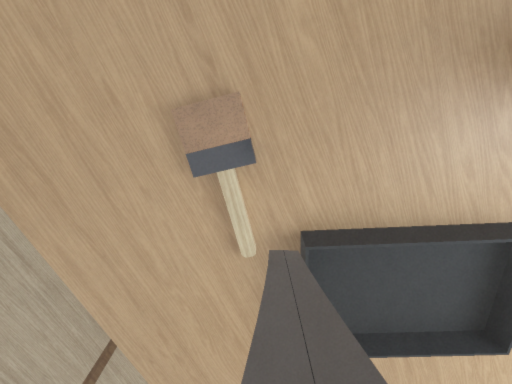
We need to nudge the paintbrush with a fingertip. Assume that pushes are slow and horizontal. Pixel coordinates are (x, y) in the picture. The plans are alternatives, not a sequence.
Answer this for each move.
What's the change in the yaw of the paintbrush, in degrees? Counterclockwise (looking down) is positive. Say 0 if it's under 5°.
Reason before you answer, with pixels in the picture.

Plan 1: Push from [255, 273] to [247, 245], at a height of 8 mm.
Center of mass: [223, 164]
The line of the push goes through the center of mass.
That leaves almost no lever to turn it.
Answer: 0

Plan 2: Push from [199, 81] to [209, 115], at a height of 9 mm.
Center of mass: [223, 164]
The line of the push goes through the center of mass.
That leaves almost no lever to turn it.
Answer: 0
